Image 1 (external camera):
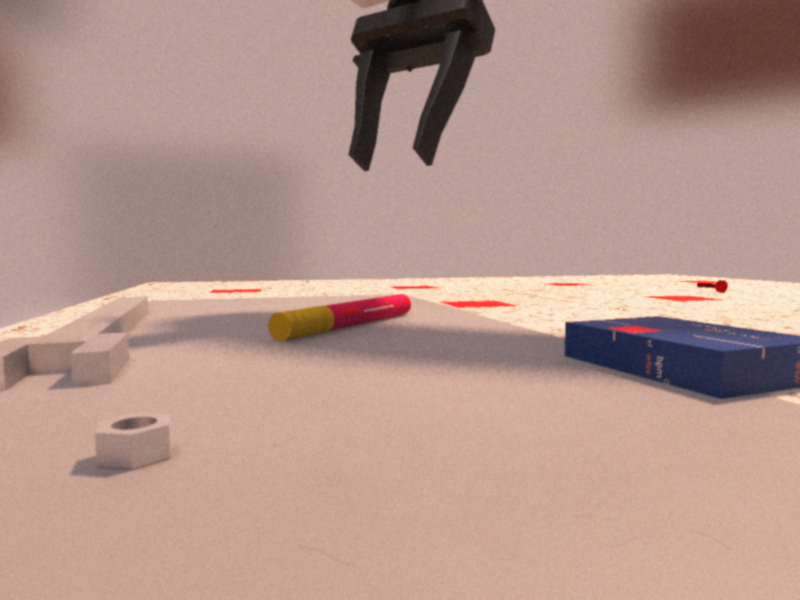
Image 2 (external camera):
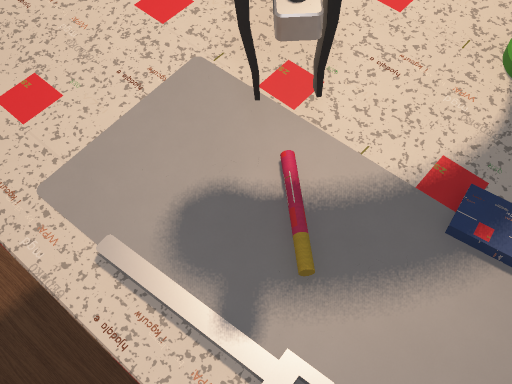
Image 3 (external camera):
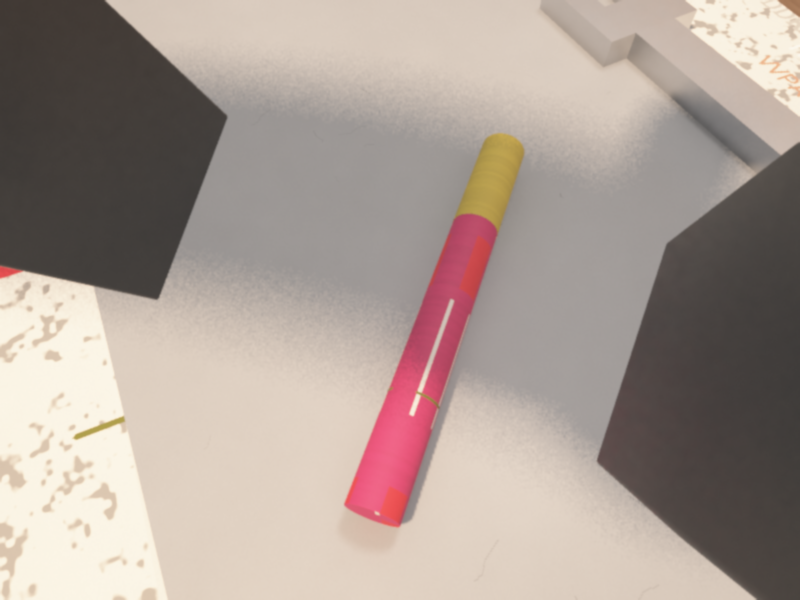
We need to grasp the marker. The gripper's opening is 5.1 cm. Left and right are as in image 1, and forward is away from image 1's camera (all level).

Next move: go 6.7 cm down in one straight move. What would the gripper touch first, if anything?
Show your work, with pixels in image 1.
Path of the gripper's tip: (389, 160) to (389, 251)
Height above the table: 11.6 cm to 4.9 cm
Nothing is in the way.
Answer: Nothing
